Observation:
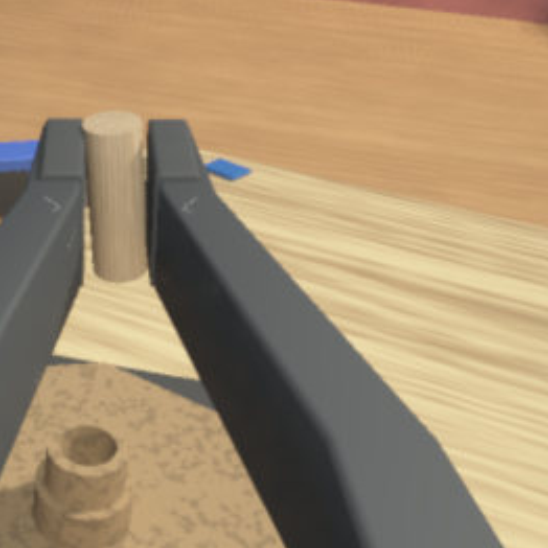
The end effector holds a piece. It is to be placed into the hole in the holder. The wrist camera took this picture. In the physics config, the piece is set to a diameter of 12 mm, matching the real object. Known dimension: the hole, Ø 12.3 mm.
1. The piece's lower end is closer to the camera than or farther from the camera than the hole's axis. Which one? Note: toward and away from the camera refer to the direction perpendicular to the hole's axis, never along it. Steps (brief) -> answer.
Tip at (120, 266), hole at (88, 445)
Gap along the axis ≈ 33.8 mm
Pushed straight in, it lands at (106, 394)
Its miss has a component of 52.5 px farther from the camera
Scale that way ≈ 3.02 px/mm
Offset = 52.5 / 3.02 = 17.4 mm
Answer: farther
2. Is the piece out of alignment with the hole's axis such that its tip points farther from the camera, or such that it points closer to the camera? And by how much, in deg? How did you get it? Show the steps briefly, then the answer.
If it were straight, the piece would be seen about 61° from end-on
It's seen about 56° from end-on
Its upper end leans 61 - 56 = 5° closer to the camera, so its tip points farther from the camera
Answer: 5° farther
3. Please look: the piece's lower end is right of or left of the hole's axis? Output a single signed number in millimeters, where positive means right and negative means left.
2.9
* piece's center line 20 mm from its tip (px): (115, 186)
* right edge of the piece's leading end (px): (148, 266)
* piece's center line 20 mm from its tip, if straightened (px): (129, 183)
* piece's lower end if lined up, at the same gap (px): (101, 308)
